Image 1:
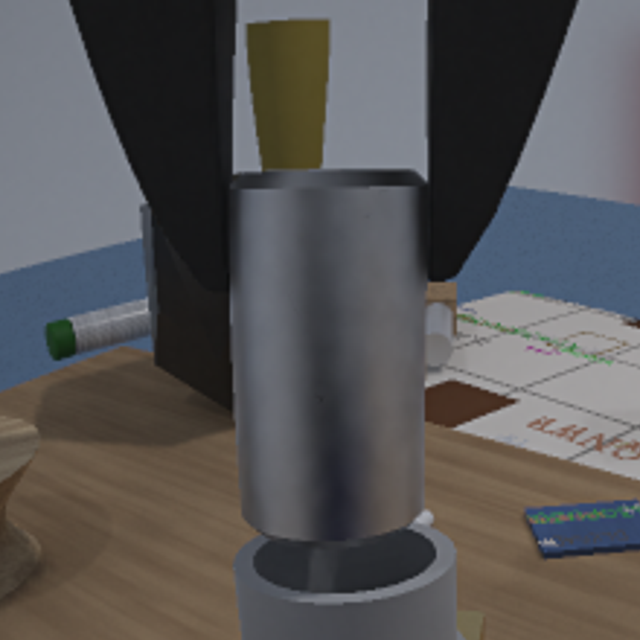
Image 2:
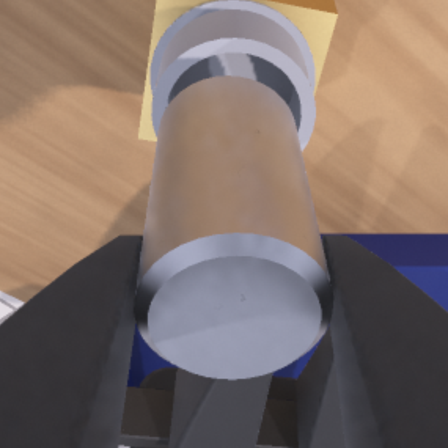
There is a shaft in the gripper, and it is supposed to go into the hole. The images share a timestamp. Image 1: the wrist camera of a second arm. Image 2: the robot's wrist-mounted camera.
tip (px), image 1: [333, 517]
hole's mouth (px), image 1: [344, 554]
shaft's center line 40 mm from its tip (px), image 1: [328, 242]
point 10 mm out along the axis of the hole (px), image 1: [340, 491]
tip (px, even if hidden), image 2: [227, 133]
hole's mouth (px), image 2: [233, 116]
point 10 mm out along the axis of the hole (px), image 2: [234, 140]
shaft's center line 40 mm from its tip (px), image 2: [233, 271]
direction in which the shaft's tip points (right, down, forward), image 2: [-0.06, -0.54, 0.84]
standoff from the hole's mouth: 6.2 mm
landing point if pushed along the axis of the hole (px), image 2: [227, 119]
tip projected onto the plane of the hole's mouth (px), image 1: [335, 556]

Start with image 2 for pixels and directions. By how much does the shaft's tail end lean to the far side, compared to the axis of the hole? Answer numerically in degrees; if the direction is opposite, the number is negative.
1

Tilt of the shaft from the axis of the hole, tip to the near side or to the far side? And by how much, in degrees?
near side, 1 deg

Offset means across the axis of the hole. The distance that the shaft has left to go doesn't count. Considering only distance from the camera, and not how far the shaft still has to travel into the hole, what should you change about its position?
Move it closer to the camera

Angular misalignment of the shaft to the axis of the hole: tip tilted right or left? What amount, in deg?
left, 1 deg
